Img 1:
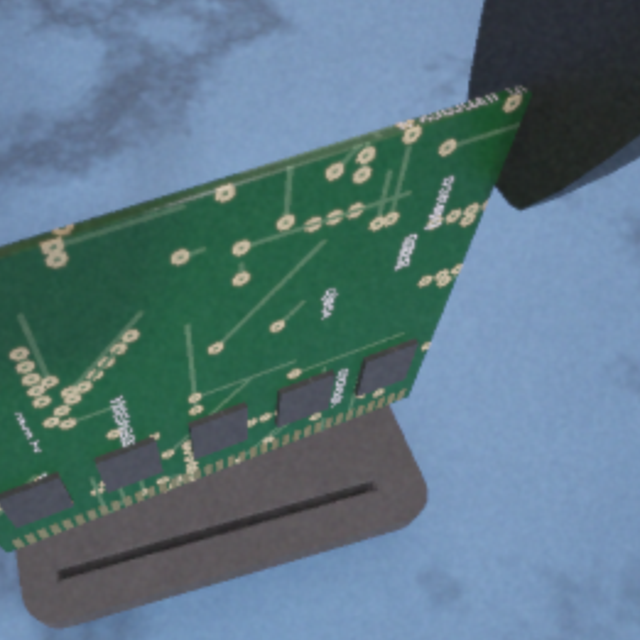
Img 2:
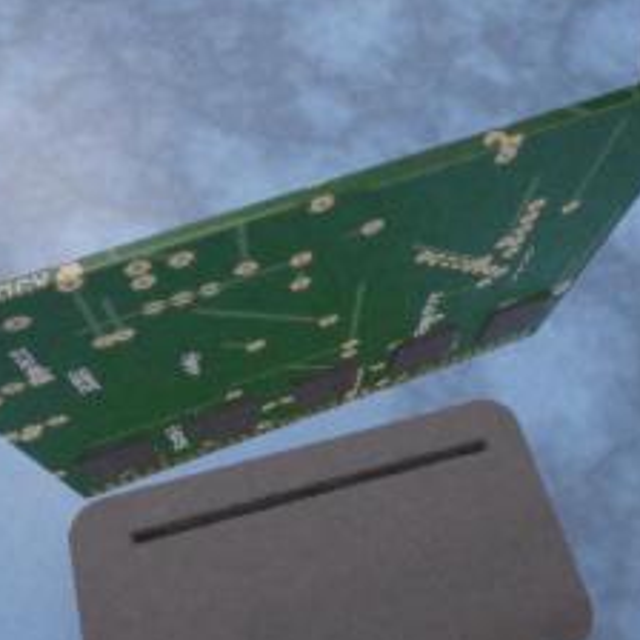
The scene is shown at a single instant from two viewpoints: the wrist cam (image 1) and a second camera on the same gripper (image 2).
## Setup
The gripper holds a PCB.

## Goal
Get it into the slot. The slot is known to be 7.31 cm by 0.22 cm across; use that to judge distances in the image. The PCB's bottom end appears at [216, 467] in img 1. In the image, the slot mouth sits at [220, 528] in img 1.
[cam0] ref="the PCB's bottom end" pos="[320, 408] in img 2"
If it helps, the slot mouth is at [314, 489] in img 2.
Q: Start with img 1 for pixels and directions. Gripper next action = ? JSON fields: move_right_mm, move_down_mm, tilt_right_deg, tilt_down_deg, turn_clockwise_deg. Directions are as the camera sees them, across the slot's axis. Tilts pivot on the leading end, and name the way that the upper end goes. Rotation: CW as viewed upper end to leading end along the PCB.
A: {"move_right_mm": 1.0, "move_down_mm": -1.2, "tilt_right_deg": 2, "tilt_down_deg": 4, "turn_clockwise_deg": 6}
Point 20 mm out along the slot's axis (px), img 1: [221, 501]
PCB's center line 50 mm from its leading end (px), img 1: [204, 275]
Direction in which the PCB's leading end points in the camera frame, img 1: [0.05, 0.57, 0.82]
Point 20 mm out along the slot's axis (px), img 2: [313, 460]
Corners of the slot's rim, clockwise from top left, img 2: [135, 532], [480, 439], [484, 449], [137, 543]
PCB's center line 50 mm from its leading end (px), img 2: [337, 255]
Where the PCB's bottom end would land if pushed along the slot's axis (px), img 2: [319, 483]
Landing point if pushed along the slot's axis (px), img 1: [215, 534]
